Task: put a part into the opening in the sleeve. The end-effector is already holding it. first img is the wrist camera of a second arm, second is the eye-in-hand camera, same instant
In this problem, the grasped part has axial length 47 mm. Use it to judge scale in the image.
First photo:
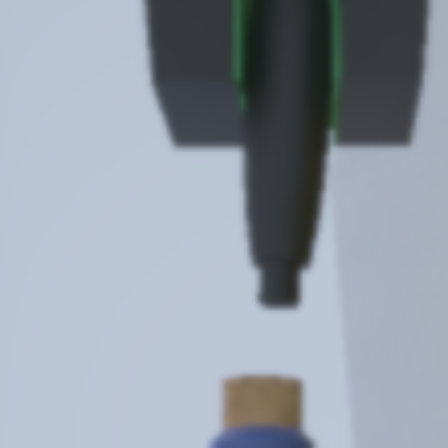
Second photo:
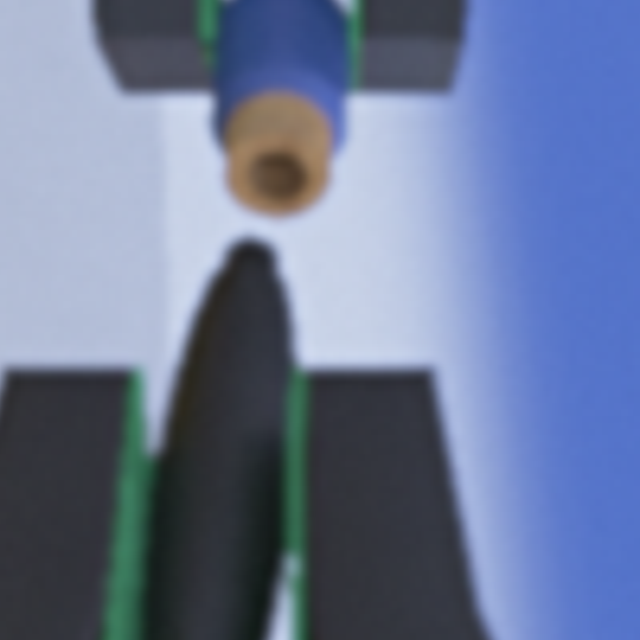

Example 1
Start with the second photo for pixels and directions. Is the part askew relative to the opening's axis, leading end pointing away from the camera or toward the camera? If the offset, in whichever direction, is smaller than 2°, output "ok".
ok
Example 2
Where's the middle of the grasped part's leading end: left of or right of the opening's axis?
left
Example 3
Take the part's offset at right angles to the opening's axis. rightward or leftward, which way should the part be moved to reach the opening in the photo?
rightward
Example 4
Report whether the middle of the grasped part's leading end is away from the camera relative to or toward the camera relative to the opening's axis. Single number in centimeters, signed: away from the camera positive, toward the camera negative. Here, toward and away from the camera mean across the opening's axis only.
0.12
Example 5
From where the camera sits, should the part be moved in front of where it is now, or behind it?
in front
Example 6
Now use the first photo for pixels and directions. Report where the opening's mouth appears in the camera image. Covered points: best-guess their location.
(262,380)
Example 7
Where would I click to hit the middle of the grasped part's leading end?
(278,306)
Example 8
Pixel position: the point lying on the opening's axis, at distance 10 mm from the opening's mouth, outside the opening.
(262,295)
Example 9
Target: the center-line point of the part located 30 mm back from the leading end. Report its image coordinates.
(290,55)
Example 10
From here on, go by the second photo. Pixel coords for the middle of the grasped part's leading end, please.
(251,255)
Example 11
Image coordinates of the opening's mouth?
(276,177)
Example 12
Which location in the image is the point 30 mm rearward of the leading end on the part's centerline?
(218,528)
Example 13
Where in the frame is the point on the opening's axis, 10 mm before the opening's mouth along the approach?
(273,254)
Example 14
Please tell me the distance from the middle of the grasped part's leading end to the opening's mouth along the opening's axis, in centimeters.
0.89 cm
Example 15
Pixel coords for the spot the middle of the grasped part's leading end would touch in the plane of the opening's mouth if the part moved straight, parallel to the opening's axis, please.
(255,187)
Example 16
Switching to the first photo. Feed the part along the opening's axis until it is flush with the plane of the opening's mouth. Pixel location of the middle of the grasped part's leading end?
(278,382)
